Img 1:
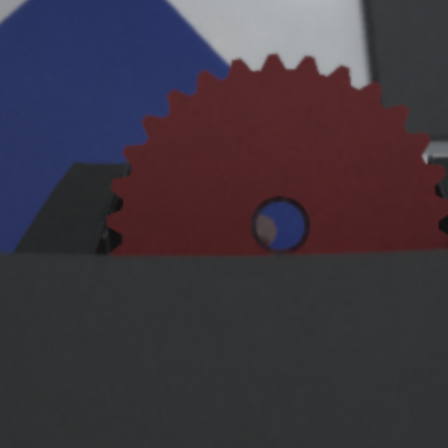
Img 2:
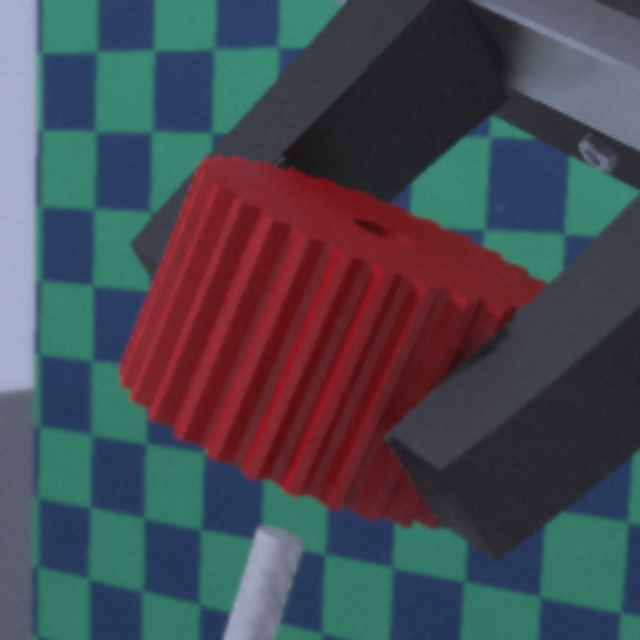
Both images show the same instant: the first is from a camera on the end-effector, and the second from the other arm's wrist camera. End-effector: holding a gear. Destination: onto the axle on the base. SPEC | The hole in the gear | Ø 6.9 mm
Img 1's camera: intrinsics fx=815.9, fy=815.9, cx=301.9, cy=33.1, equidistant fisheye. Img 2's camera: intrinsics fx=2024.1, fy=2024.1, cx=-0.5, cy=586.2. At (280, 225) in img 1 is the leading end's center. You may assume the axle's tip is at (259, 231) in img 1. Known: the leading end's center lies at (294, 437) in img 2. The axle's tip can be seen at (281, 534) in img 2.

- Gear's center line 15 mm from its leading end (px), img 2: (350, 309)
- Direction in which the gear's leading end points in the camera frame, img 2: [-0.33, 0.86, 0.38]
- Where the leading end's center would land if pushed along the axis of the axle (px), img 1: (271, 226)
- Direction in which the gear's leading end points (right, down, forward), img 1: [-0.03, 0.23, 0.97]
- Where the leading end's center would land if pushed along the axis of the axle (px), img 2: (266, 528)
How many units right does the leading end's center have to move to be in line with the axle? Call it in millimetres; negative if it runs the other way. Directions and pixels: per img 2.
2
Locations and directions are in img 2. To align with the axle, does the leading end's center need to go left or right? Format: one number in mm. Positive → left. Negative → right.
-2
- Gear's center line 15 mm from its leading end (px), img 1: (280, 225)
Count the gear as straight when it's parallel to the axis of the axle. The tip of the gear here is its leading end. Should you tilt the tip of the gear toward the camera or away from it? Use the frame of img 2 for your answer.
toward
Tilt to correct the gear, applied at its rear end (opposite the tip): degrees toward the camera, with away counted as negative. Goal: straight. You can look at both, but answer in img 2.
-5°
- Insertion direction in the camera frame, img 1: [-0.16, 0.25, 0.96]
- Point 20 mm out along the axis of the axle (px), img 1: (276, 229)
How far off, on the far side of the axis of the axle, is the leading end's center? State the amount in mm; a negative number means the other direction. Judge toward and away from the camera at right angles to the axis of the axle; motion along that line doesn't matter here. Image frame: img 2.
1
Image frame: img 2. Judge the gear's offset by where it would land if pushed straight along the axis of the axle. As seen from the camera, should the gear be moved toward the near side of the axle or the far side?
near
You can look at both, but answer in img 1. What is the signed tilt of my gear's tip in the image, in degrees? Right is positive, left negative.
8°
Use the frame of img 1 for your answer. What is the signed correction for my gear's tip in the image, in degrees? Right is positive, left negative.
-8°
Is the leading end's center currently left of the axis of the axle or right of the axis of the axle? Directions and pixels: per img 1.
Right
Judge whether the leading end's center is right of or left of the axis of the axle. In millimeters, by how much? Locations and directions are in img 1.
Right, 2 mm
